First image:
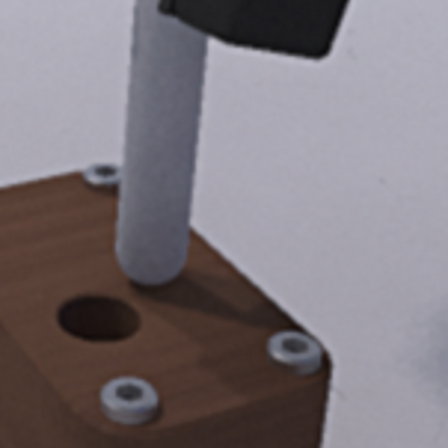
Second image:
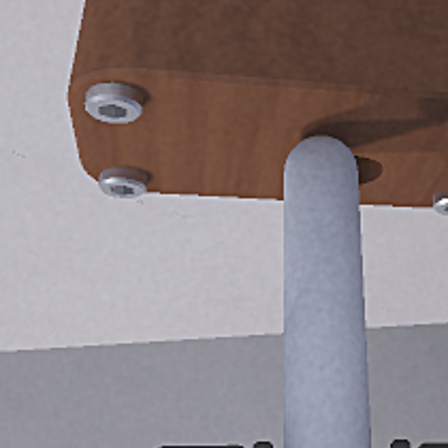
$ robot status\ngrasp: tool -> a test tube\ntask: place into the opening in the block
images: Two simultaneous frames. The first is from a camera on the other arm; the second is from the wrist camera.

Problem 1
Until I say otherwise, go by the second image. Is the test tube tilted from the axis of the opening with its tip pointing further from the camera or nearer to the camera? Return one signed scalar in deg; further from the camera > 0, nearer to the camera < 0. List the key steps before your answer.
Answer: If it were straight, the test tube would be seen about 63° from end-on
It's seen about 63° from end-on
Its back end leans 63 - 63 = 0°
=> 0
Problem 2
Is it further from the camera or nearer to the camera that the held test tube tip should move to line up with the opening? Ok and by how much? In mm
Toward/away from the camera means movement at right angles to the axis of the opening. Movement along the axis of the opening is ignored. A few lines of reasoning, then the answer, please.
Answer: The second image: tip at (320, 139), opening at (345, 173)
The first image: tip at (148, 278), opening at (99, 316)
Let g be the gap along the axis, d the offset away from the second image's camera, and s the offset to the right in the second image
s ≈ -3.1 mm
In the second image it looks -4.1 mm out along the axis: 0.91 g + 0.41 d + 0.01 s = -4.1
In the first image it looks 5.9 mm across the axis (right is positive): -0.77 d + 0.64 s = 5.9
Solving: g = 0.1 mm, d = -10.2 mm
=> Further, 10.2 mm
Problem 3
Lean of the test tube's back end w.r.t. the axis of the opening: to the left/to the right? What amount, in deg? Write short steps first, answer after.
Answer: Tip at (320, 139)
30 mm back along its center line: (326, 405)
If it were straight, that would be at (320, 405)
The difference has a component of 6.3 px to the right
At about 9.83 px/mm, that's 6.3 / 9.83 = 0.6 mm
Its back end leans asin(0.6 / 30) = 1° that way, so its tip points to the left
=> Right, 1°
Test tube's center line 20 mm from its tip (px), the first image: (161, 137)
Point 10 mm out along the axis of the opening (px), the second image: (346, 246)
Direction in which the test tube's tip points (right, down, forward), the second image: [-0.03, -0.84, 0.55]
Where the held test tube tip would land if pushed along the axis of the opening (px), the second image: (320, 138)
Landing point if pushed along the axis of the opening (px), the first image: (148, 279)
